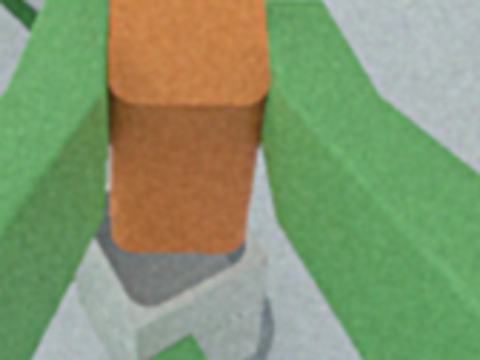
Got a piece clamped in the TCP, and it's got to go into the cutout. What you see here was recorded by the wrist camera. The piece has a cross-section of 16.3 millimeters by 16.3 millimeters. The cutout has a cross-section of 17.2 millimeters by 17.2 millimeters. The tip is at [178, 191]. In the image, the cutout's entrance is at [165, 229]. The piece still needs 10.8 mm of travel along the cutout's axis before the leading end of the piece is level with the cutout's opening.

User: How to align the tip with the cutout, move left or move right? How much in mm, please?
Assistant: 1.7 mm left
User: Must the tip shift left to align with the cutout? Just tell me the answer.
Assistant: Yes
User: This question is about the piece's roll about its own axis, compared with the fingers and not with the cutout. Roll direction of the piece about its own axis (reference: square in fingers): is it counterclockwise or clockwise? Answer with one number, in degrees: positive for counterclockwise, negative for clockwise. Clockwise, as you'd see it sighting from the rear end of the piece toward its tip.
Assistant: 0
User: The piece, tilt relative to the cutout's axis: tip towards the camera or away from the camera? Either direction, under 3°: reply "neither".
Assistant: neither
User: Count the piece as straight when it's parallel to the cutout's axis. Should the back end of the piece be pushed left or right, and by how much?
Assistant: Left, 2°
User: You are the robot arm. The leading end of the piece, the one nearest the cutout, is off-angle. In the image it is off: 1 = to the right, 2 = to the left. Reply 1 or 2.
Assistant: 2
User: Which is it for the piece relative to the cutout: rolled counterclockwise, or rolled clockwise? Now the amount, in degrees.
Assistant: 29° clockwise
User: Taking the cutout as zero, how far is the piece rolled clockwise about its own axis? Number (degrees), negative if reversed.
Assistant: 29
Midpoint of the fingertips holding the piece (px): [183, 54]
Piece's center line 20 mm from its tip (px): [183, 104]
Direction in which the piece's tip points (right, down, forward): [-0.01, 0.66, 0.75]
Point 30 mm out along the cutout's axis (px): [163, 110]
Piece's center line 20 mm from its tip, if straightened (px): [178, 107]
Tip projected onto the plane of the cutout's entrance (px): [177, 229]
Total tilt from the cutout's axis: 2°
